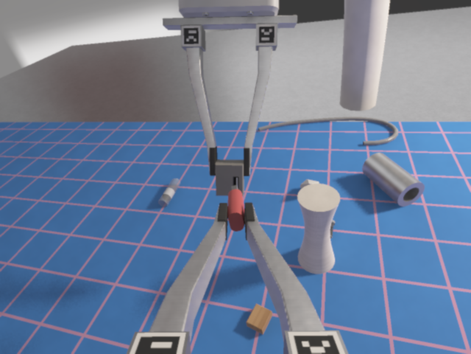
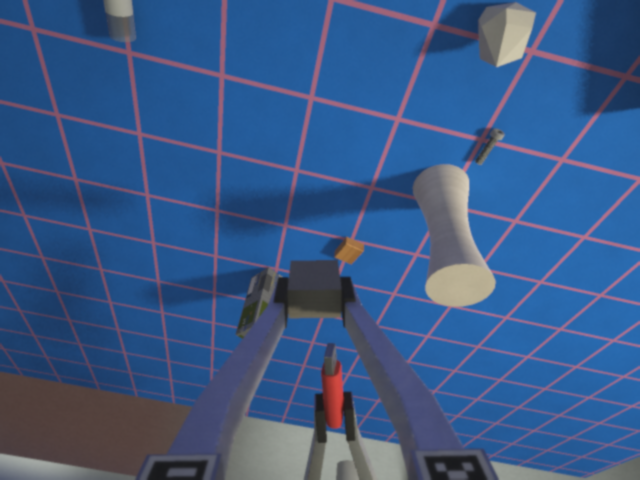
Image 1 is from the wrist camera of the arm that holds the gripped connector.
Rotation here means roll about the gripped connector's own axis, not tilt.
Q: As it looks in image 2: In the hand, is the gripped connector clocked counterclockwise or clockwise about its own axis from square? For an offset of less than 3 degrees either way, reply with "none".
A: Clockwise
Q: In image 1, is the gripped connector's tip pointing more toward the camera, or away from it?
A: Away
